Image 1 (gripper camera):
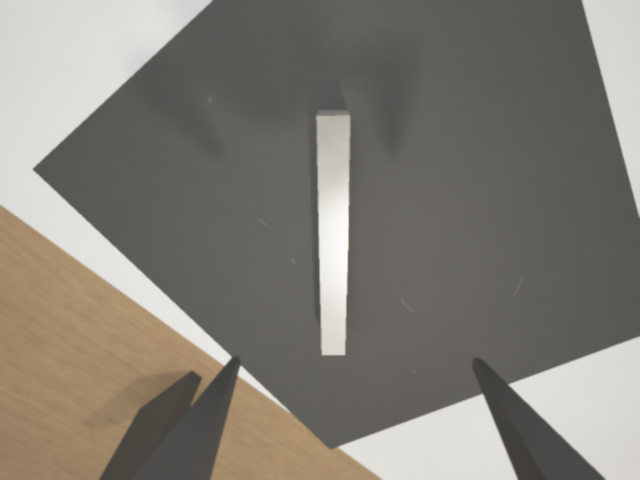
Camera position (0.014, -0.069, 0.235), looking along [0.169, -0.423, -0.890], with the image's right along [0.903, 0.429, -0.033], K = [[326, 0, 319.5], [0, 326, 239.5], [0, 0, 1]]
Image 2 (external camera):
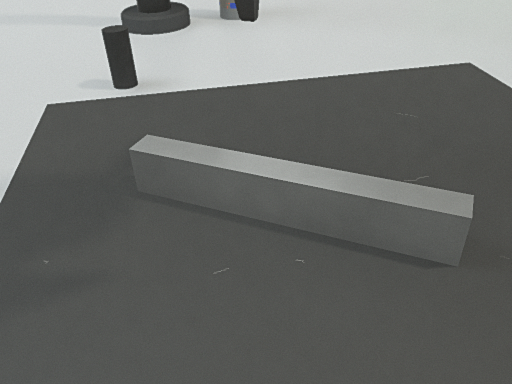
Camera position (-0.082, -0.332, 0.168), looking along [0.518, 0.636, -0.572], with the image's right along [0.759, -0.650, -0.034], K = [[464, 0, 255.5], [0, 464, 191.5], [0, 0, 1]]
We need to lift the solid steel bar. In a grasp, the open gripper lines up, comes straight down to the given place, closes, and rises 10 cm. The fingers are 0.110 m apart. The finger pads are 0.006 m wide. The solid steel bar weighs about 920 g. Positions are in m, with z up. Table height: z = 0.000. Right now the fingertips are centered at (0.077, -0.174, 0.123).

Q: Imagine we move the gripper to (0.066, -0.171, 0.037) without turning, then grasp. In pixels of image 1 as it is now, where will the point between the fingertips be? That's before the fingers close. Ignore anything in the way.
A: (334, 256)

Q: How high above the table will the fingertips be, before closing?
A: 0.037 m

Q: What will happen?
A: The fingers miss it, and close on air.

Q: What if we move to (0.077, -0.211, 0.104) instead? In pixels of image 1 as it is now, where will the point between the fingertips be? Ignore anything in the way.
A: (321, 377)

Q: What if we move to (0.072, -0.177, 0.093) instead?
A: (339, 319)

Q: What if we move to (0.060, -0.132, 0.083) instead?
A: (357, 238)

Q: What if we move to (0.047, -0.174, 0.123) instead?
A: (296, 339)

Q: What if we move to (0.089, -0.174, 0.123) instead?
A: (376, 369)

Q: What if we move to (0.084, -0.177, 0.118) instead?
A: (363, 362)

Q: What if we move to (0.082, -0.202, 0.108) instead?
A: (335, 375)
